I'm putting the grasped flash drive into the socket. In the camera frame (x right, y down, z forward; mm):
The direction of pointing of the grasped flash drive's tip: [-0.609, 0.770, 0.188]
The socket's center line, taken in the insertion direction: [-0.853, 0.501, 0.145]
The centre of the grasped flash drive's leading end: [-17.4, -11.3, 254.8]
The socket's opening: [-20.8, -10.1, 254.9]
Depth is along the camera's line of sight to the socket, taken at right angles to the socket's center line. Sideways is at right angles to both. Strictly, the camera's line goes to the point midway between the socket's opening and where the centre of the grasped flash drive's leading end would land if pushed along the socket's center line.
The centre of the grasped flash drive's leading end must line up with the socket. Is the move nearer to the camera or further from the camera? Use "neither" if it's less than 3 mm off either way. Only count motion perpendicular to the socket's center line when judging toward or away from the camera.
neither

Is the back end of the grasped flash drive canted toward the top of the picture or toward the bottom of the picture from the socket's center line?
up

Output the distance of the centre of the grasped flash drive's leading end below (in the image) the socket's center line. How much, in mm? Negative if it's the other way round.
0.8

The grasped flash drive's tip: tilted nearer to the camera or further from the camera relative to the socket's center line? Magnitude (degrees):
further, 2°
